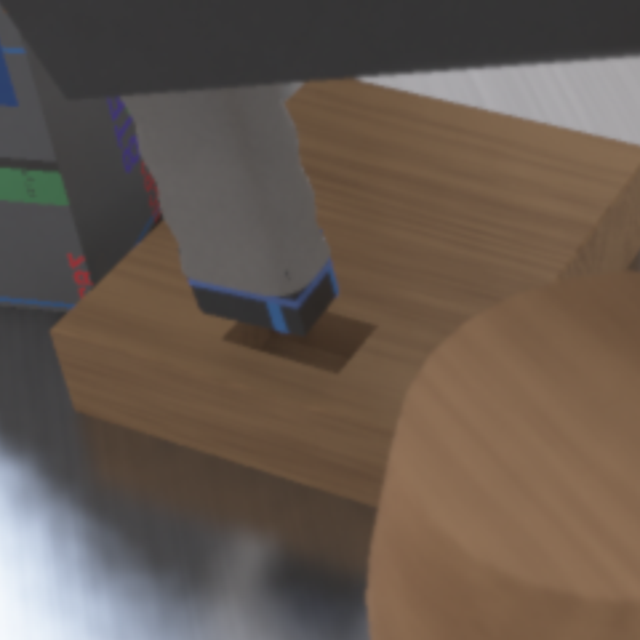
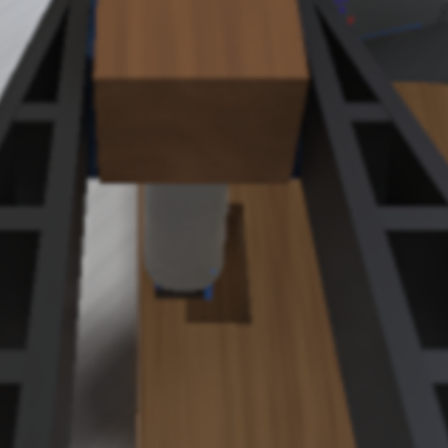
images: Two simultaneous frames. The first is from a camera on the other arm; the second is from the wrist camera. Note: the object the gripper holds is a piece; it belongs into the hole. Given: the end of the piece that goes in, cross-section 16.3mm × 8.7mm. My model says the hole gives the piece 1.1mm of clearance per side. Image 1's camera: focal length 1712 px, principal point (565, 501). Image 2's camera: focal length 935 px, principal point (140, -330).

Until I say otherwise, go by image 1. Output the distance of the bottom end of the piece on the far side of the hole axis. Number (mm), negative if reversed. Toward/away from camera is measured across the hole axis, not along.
-6
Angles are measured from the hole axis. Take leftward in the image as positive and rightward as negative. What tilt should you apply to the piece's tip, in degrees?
5°
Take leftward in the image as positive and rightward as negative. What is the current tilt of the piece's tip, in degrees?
-5°
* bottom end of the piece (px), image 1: (270, 305)
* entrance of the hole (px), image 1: (299, 332)
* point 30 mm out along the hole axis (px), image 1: (265, 146)
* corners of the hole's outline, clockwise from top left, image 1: (263, 293), (378, 325), (338, 374), (220, 339)
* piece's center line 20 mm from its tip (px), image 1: (230, 179)
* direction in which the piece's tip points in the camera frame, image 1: [0.12, 0.68, 0.72]
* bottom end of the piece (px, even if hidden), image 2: (180, 245)
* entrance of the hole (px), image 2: (215, 260)
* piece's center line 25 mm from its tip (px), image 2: (185, 167)
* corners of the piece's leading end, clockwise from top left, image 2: (154, 196), (203, 196), (208, 299), (156, 299)
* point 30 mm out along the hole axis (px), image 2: (236, 186)
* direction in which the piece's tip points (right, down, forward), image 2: [0.00, 0.82, 0.58]
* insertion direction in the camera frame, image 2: [-0.06, 0.77, 0.63]
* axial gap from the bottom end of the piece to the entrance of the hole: 10 mm
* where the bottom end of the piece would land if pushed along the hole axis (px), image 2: (175, 269)
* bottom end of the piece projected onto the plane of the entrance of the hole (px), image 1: (282, 365)
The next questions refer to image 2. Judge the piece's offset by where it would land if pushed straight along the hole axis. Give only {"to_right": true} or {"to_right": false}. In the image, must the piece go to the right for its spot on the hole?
{"to_right": true}
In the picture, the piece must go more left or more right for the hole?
More right
